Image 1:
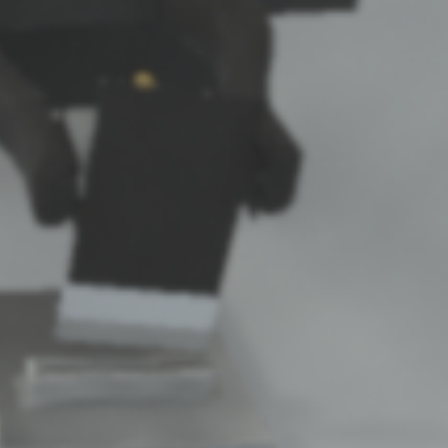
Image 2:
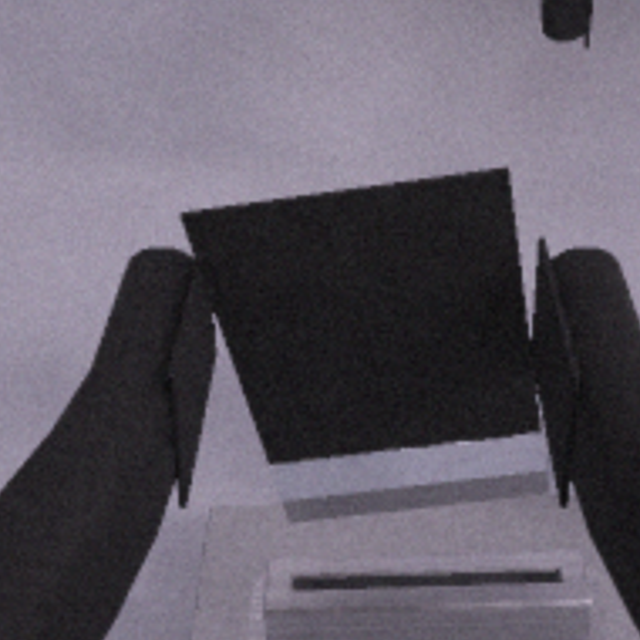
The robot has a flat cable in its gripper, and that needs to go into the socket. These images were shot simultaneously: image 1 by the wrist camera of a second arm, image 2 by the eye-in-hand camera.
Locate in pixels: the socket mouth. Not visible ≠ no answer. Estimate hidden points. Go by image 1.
(120, 364)
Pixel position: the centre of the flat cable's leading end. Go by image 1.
(131, 343)
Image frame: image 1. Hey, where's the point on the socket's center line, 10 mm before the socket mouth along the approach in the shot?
(126, 317)
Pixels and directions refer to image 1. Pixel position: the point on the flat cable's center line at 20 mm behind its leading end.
(154, 235)
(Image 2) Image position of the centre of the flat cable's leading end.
(417, 504)
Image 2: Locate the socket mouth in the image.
(425, 578)
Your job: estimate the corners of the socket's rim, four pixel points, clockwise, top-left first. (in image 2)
(292, 576), (558, 568), (560, 580), (291, 589)
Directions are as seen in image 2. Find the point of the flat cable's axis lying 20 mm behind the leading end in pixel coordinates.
(388, 380)
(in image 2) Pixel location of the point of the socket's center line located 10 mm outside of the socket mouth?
(423, 509)
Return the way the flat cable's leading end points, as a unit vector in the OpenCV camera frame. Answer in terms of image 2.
[0.16, 0.76, 0.63]
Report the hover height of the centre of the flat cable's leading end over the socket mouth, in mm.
6.8
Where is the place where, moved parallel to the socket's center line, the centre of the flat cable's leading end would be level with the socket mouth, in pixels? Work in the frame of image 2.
(419, 550)
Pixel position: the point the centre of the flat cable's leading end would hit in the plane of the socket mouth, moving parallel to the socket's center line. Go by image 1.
(127, 375)
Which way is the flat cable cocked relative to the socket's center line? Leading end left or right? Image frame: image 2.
right
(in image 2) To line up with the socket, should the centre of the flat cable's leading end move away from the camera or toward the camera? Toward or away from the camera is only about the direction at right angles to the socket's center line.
toward
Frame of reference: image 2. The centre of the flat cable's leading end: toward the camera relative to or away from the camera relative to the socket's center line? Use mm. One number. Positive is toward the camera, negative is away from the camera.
-3.9
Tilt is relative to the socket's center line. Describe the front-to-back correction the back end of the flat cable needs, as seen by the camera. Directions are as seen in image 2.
Leaning away from the camera
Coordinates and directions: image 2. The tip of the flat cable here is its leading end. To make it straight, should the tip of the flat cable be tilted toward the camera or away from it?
The tip should be tilted 10° toward the camera.
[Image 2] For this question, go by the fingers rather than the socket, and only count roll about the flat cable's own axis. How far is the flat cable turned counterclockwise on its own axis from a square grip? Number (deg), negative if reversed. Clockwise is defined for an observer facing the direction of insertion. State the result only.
1
